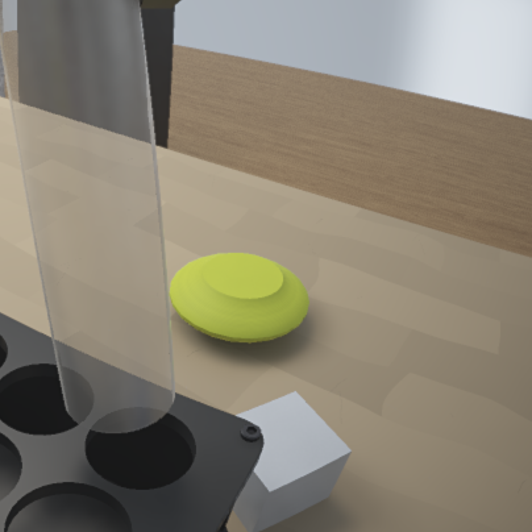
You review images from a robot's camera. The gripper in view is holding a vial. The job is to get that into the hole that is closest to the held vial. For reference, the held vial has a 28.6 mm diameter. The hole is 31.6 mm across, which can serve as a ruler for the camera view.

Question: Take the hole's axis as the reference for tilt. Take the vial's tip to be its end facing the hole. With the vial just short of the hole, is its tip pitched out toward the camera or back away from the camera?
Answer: Out toward the camera
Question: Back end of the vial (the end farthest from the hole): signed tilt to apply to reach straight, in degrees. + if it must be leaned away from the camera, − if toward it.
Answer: -3°
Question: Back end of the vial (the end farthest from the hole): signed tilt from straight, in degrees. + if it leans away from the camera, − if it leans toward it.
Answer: 3°
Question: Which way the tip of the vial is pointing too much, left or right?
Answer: It points too much to the right.
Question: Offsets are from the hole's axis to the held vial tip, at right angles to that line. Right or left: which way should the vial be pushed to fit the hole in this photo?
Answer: It should be pushed to the right.
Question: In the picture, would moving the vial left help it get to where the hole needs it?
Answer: No
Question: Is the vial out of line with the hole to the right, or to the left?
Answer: left
